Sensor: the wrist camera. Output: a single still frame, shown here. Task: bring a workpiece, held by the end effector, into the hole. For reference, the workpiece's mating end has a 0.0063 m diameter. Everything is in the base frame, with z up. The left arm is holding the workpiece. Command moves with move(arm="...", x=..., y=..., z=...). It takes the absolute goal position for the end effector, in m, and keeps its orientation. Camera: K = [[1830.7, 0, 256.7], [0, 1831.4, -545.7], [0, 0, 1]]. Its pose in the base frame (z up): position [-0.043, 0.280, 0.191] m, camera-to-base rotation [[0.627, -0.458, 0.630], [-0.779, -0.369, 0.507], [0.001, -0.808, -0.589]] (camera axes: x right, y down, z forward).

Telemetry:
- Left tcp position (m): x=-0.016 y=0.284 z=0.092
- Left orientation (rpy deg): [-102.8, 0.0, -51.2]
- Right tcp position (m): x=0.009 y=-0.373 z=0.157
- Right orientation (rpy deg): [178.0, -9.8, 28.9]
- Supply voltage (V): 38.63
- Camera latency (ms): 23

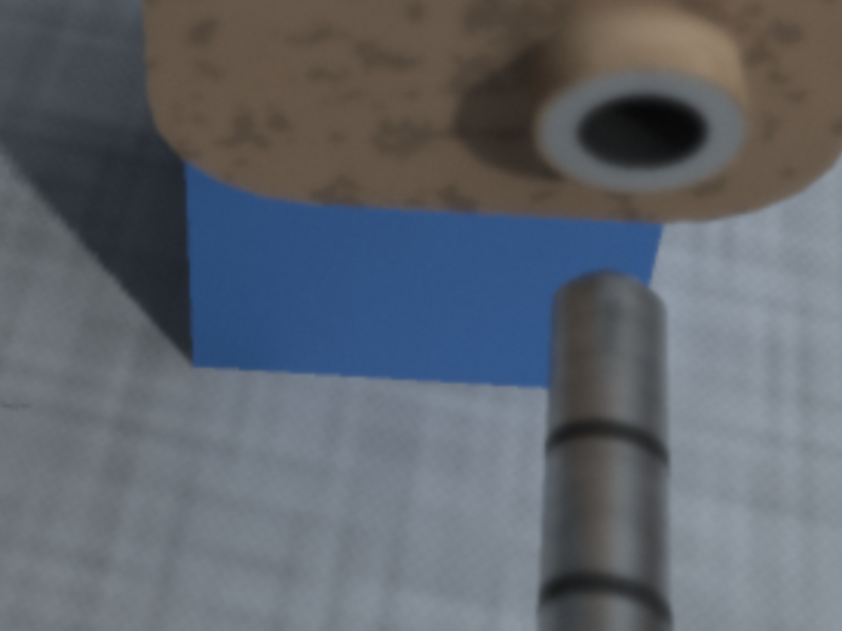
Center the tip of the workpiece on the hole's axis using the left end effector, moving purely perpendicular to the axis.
move(arm="left", x=-0.016, y=0.284, z=0.104)
